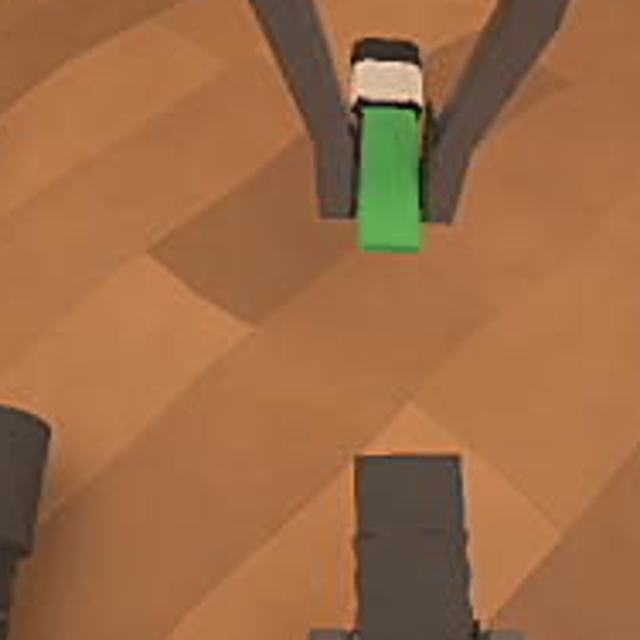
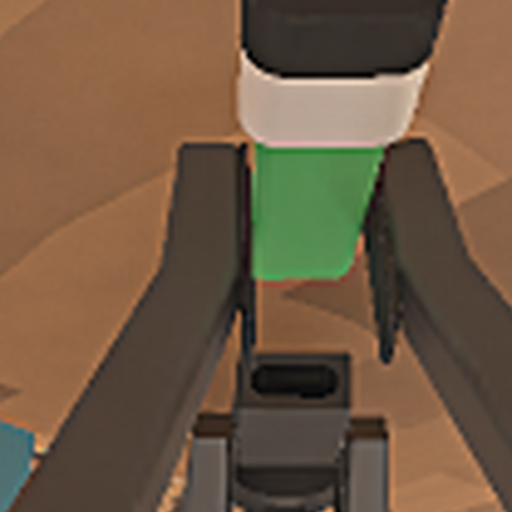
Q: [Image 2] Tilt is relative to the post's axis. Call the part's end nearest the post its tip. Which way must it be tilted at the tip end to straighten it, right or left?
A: right
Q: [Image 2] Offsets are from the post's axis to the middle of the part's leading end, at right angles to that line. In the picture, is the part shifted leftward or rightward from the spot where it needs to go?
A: It's shifted rightward.
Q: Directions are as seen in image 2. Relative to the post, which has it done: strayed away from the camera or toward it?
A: toward
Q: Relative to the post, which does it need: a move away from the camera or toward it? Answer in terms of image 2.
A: away
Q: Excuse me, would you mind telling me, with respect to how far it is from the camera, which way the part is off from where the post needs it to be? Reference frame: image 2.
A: Too near the camera
